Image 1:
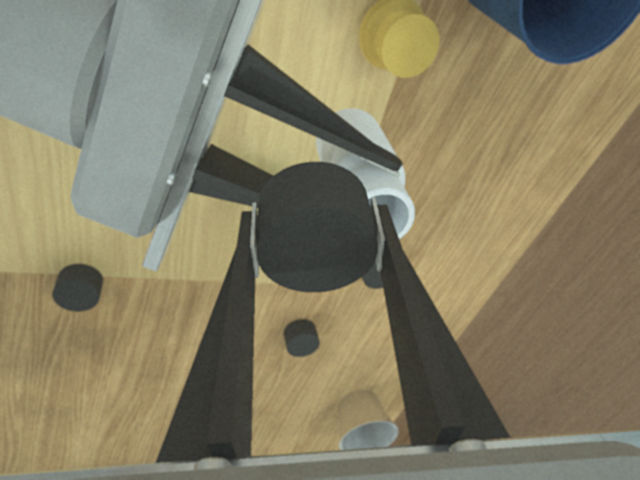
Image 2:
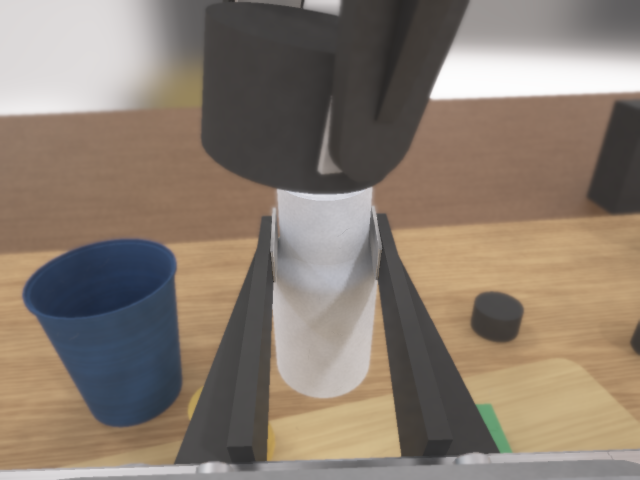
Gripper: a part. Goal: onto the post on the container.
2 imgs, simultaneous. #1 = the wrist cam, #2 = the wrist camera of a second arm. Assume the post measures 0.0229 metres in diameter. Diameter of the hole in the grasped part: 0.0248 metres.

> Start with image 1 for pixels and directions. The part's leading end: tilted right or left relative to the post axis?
right
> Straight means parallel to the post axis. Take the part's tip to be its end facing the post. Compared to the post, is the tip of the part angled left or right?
Right.
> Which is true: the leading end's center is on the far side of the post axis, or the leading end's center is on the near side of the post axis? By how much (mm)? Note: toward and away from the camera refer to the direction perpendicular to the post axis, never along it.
near side, 25.3 mm
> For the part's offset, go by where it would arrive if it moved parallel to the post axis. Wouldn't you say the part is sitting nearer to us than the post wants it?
Yes
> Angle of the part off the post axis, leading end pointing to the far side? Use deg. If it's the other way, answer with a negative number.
-9
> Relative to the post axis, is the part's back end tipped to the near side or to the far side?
far side
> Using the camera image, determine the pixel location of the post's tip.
(381, 219)
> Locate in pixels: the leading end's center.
(313, 206)
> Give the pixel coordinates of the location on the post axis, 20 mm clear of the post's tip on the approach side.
(396, 254)
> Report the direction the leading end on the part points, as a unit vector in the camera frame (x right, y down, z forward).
[-0.07, -0.70, 0.71]
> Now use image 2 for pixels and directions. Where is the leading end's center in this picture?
(297, 148)
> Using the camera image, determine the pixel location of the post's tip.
(324, 173)
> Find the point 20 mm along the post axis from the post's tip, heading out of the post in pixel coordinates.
(325, 88)
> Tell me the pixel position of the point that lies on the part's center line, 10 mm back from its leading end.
(307, 84)
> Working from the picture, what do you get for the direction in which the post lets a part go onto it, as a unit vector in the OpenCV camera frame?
[0.00, 0.81, 0.59]
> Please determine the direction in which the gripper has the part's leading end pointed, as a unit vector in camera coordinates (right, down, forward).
[-0.17, 0.82, 0.55]
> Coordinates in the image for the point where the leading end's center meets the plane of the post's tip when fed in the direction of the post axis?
(300, 253)
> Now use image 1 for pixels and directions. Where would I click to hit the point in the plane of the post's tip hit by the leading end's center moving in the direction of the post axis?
(306, 171)
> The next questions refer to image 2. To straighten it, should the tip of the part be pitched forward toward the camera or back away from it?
The tip should be pitched back away from the camera.
